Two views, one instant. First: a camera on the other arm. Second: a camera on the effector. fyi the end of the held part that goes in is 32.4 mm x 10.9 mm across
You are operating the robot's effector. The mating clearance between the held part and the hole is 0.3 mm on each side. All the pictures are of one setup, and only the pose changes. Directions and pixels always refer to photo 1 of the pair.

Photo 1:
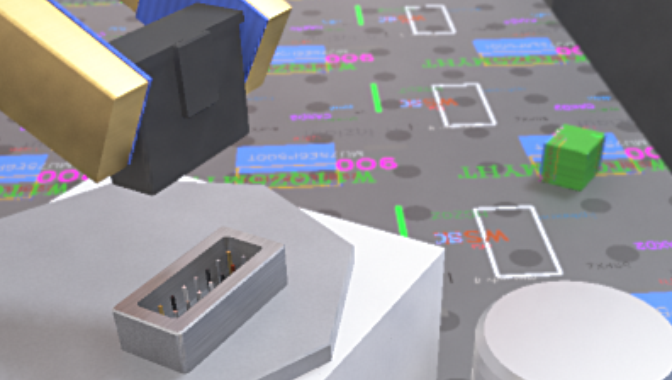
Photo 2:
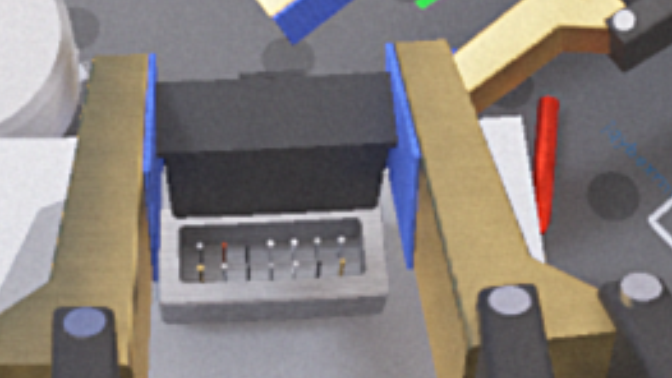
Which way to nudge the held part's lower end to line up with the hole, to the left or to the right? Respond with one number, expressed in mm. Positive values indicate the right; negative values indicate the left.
0
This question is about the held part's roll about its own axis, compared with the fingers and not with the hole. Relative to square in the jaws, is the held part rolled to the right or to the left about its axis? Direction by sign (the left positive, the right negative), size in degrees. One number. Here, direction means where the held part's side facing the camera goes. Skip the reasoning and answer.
0
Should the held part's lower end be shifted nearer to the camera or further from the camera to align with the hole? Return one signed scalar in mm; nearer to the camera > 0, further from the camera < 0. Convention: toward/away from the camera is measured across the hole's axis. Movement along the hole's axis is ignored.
0
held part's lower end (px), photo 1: [184, 157]

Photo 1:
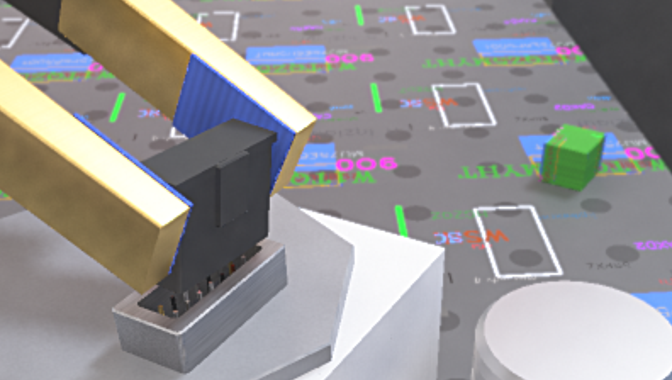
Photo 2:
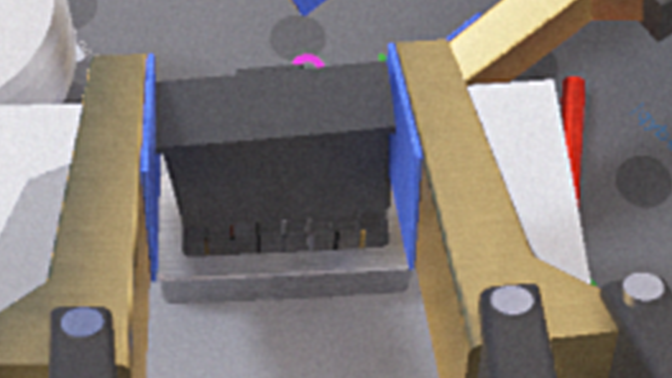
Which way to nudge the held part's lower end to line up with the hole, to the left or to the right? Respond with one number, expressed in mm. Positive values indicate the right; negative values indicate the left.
-2
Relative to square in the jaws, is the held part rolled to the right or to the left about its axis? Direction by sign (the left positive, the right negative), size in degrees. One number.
0
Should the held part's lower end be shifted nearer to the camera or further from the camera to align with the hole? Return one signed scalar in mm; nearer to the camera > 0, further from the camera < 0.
-2
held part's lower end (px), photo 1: [208, 256]

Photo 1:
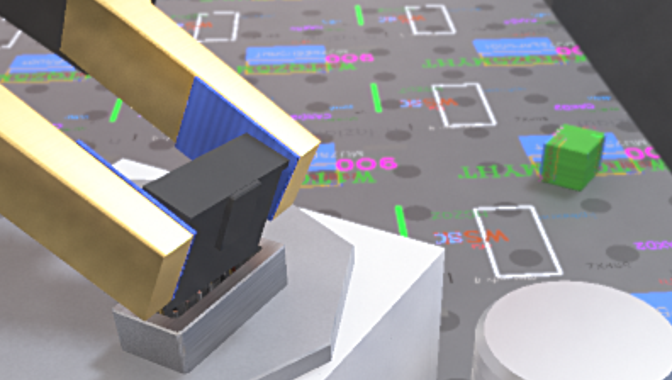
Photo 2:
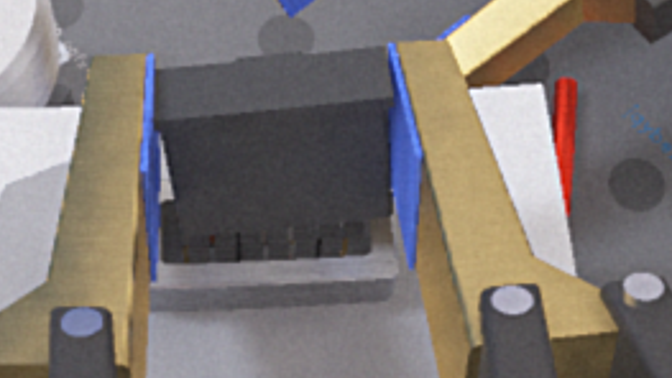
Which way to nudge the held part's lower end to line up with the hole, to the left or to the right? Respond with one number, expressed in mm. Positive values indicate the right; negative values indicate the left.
1
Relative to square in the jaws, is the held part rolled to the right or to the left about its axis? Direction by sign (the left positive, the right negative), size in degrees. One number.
1
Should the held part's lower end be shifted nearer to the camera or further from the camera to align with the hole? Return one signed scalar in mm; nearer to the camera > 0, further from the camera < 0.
-4
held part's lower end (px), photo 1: [197, 265]

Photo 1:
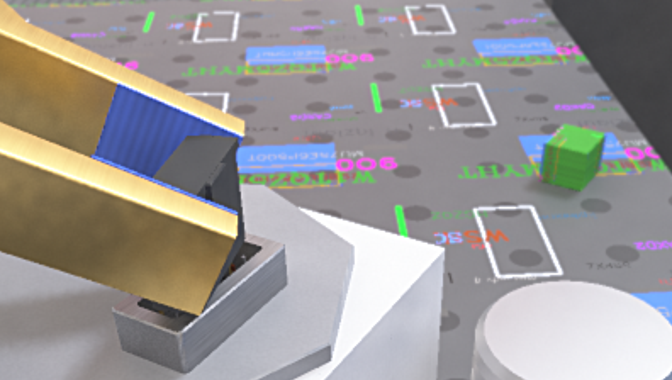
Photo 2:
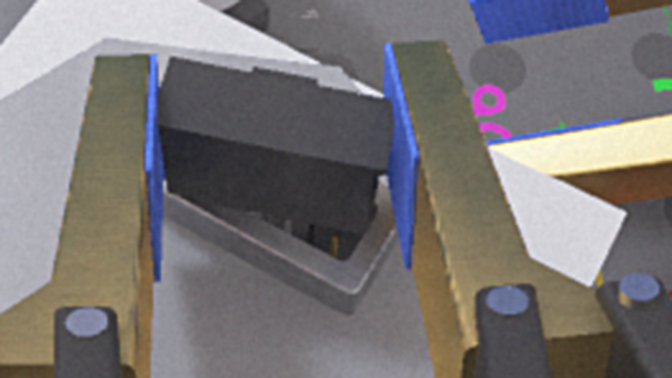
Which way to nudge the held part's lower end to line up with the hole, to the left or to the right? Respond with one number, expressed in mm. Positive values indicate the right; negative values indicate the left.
0
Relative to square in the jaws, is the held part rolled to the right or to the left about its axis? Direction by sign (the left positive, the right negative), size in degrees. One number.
16
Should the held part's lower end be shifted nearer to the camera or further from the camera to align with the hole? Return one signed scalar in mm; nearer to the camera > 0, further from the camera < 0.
0
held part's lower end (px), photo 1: [202, 272]

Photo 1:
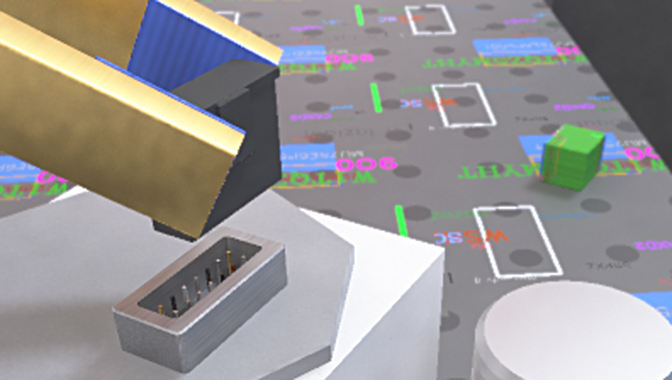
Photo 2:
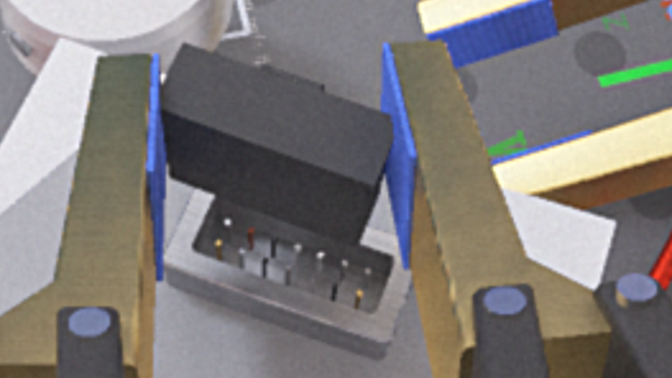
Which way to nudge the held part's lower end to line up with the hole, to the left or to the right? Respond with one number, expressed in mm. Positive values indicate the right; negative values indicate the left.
-6
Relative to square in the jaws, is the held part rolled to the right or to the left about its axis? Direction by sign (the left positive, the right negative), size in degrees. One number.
25
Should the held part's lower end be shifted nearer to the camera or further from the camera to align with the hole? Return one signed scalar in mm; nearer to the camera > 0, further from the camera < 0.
1
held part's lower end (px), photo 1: [221, 203]
